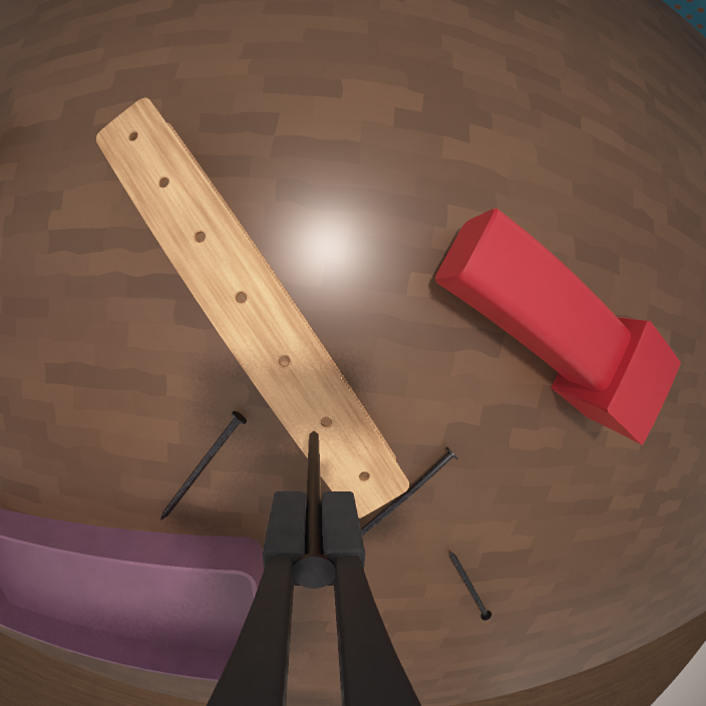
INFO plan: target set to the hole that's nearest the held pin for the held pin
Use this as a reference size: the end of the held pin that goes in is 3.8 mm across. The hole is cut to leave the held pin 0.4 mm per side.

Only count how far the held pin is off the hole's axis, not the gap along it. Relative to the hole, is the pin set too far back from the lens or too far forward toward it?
Too far back from the lens, 1.0 mm.

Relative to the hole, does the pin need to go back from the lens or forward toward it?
Forward toward the lens, 1.0 mm.

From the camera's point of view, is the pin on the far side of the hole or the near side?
The far side

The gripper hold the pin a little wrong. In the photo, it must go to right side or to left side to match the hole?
Right side

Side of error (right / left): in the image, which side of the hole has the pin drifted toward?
Left
